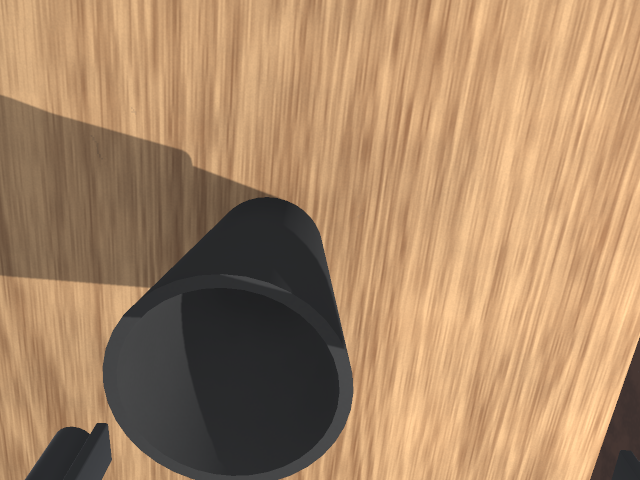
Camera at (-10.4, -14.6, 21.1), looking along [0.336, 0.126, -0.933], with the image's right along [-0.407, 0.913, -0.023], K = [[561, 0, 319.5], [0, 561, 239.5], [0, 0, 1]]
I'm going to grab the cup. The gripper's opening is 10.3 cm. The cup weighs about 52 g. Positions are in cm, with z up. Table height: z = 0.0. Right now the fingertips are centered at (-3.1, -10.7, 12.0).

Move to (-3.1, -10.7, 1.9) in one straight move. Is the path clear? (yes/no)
no

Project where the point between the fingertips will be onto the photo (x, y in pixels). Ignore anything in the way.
(349, 261)
